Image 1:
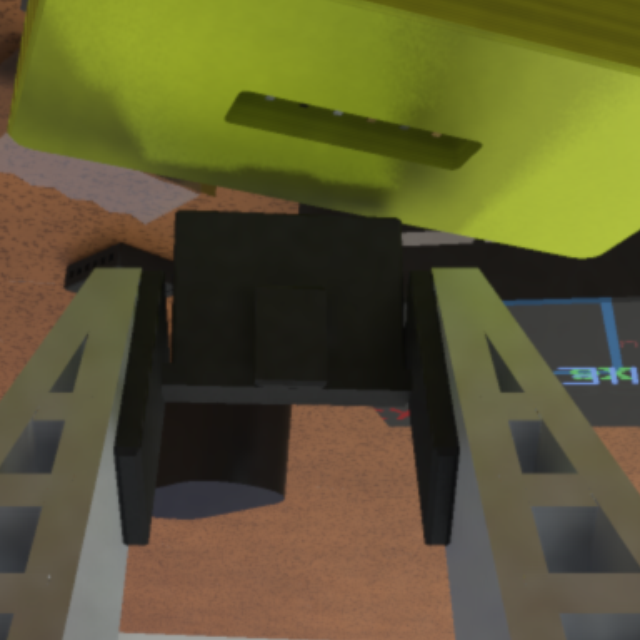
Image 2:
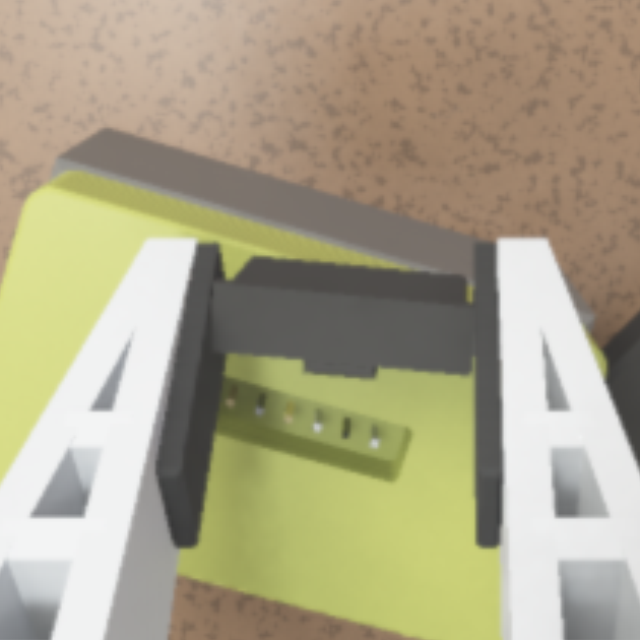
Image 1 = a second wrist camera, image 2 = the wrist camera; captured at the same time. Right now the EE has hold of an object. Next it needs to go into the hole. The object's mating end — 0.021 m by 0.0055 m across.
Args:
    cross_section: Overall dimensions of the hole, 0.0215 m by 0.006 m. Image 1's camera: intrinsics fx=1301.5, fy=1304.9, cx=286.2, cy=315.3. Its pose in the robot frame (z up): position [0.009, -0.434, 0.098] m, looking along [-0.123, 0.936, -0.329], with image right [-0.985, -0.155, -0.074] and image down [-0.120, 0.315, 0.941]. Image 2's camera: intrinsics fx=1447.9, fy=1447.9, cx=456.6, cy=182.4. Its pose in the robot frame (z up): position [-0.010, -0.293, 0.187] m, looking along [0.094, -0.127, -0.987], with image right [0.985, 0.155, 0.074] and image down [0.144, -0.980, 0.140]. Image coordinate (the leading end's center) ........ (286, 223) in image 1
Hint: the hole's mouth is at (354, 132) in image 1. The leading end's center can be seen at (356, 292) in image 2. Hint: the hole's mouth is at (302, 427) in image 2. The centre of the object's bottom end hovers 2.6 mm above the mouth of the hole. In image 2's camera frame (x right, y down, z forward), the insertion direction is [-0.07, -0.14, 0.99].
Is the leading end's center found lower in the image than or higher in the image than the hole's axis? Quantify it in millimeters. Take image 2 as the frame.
Higher, 14.2 mm
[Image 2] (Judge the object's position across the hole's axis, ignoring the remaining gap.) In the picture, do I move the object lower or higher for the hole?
Move it lower in the picture.
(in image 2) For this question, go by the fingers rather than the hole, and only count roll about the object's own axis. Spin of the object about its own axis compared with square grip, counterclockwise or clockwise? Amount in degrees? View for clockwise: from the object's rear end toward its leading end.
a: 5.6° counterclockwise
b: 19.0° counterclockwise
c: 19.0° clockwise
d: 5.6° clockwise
d
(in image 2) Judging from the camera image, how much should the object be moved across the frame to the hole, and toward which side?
5.5 mm toward the left
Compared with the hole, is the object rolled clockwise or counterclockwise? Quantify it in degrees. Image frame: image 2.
Counterclockwise, 11.9°
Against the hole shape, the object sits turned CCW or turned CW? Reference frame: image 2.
CCW
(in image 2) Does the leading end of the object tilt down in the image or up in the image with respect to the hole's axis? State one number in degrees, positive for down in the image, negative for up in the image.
1.5
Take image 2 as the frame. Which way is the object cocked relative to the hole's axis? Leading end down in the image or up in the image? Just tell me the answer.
Down
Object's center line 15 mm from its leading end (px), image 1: (286, 378)
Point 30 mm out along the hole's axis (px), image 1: (331, 484)
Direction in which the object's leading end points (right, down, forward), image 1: [0.00, -0.95, 0.30]
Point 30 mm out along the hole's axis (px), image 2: (290, 544)
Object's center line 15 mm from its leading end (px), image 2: (344, 325)
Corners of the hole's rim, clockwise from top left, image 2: (205, 370), (414, 429), (396, 484), (188, 426)
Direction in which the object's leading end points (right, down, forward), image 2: [0.00, -0.11, 0.99]
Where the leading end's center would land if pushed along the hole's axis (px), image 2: (356, 286)
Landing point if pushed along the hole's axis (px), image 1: (288, 198)
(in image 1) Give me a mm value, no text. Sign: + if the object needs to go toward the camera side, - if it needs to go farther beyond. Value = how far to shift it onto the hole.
14.3
